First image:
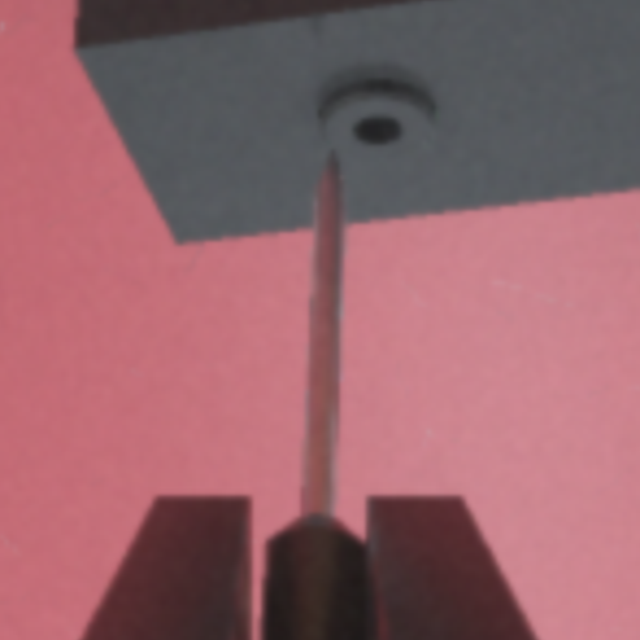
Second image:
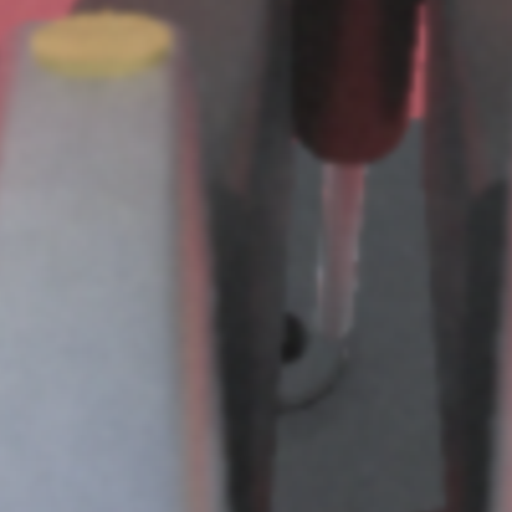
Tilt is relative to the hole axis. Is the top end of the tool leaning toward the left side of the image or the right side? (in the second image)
Right side

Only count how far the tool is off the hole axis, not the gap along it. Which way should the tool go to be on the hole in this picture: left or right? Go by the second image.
left

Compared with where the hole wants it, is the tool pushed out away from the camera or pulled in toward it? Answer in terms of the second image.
Pulled in

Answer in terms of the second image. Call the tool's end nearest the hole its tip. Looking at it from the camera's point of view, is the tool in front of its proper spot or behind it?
front

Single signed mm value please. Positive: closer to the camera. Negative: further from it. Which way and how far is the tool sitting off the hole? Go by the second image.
2

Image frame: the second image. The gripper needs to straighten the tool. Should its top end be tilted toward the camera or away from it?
away

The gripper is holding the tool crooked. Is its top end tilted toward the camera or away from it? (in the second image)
toward

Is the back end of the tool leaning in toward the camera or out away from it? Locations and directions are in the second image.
toward
